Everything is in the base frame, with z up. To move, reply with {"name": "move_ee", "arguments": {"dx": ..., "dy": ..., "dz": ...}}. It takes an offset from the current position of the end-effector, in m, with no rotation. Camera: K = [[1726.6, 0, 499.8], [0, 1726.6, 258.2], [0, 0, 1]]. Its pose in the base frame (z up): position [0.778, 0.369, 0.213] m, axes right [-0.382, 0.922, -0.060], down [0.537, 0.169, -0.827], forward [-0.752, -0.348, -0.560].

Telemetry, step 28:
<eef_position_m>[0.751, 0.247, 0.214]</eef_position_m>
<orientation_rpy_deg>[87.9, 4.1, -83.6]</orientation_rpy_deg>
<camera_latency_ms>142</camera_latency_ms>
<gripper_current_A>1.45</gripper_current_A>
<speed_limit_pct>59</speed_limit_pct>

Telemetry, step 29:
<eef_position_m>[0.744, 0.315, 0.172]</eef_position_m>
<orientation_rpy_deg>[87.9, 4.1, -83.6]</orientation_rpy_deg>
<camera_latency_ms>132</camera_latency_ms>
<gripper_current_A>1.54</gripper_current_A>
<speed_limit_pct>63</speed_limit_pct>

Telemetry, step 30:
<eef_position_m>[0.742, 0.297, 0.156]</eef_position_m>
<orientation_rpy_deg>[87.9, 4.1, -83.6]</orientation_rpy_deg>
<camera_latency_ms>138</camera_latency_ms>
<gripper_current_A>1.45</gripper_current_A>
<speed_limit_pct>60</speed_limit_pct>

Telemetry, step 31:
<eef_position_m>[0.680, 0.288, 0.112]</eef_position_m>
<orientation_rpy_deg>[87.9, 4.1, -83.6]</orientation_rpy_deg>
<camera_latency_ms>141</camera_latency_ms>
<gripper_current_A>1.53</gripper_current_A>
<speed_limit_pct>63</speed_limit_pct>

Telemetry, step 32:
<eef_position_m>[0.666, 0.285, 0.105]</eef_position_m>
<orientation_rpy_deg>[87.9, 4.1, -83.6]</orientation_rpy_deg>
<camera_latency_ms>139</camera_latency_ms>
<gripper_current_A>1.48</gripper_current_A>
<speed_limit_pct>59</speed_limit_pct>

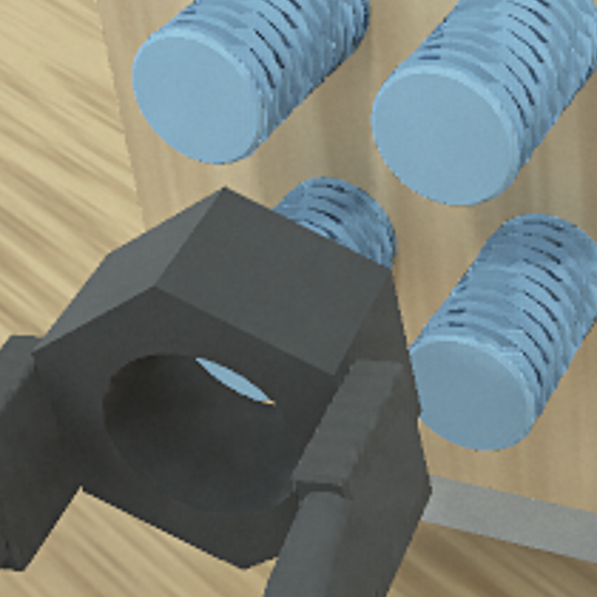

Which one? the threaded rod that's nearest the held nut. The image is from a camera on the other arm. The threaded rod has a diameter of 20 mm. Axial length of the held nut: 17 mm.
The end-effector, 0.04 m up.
{"name": "move_ee", "arguments": {"dx": 0.000, "dy": 0.000, "dz": 0.040}}

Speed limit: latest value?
59%

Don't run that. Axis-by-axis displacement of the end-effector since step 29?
[-0.078, -0.030, -0.067]
